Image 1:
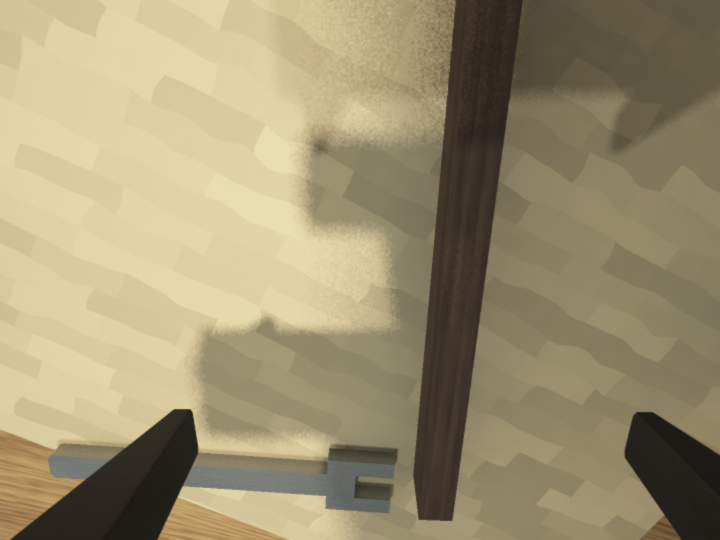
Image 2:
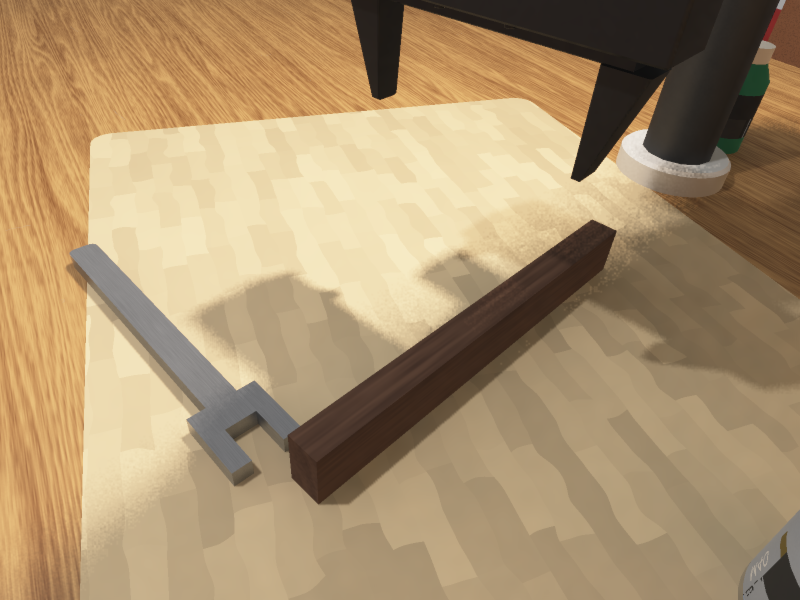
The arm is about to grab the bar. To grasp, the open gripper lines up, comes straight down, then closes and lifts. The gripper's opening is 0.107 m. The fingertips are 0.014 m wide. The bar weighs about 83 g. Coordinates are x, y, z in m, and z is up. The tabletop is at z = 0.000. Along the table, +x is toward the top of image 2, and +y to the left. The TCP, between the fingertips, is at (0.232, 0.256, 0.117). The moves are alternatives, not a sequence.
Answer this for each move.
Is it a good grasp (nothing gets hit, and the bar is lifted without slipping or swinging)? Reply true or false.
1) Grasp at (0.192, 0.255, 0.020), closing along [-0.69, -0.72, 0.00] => true
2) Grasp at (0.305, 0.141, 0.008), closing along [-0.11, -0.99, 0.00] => false
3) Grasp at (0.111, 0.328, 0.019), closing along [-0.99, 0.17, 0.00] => false
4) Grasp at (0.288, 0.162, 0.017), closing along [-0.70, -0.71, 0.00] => true
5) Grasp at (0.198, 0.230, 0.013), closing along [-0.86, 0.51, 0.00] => false
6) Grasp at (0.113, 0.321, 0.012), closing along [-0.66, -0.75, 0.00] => true
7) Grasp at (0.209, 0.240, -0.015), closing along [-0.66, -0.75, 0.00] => false
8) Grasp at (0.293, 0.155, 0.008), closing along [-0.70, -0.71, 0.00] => true
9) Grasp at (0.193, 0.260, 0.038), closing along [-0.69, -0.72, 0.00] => false
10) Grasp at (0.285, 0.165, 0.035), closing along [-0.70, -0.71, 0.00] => false
